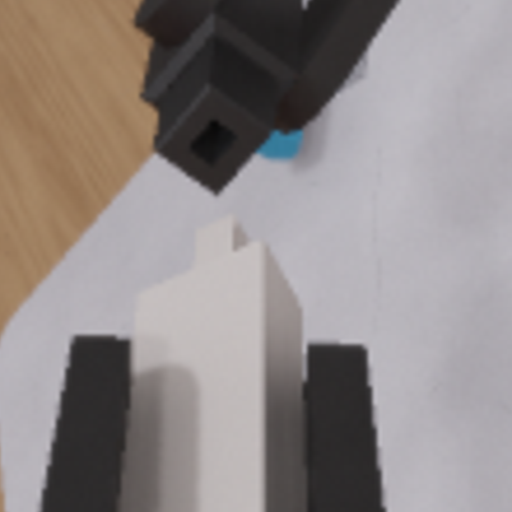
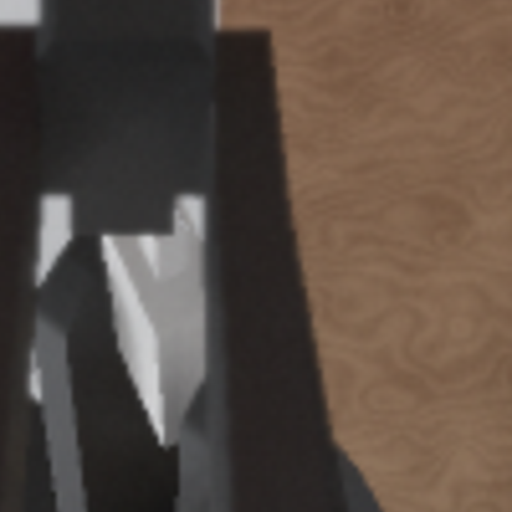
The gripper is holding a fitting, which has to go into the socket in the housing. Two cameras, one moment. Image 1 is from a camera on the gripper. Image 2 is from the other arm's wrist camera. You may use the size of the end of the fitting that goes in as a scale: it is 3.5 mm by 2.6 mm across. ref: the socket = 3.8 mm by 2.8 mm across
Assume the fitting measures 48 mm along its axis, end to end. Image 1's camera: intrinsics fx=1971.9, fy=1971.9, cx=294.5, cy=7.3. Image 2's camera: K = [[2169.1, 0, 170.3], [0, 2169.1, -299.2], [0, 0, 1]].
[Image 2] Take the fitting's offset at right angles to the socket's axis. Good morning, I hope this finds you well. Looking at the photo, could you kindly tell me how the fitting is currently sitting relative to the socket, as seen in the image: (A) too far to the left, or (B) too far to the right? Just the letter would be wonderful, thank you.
B
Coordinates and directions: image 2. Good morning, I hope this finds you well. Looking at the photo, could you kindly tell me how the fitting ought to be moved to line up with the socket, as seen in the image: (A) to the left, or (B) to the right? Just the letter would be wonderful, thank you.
A
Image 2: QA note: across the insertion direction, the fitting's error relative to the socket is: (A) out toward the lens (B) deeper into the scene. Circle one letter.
B
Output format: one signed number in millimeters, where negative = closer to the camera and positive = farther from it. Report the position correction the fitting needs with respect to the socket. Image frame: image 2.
-1.7
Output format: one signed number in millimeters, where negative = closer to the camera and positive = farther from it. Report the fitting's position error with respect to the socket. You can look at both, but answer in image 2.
1.7
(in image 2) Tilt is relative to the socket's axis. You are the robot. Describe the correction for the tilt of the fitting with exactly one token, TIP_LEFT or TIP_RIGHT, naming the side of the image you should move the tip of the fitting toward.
TIP_RIGHT
